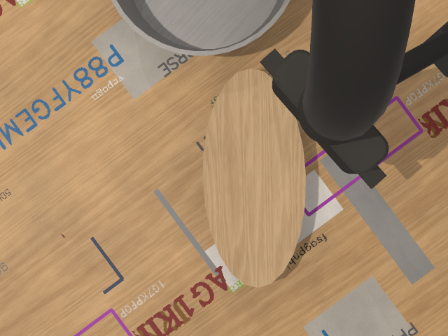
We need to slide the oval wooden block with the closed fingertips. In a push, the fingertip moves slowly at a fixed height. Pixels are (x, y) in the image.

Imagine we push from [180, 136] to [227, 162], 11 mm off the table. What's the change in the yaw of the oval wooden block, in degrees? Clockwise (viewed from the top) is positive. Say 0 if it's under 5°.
0
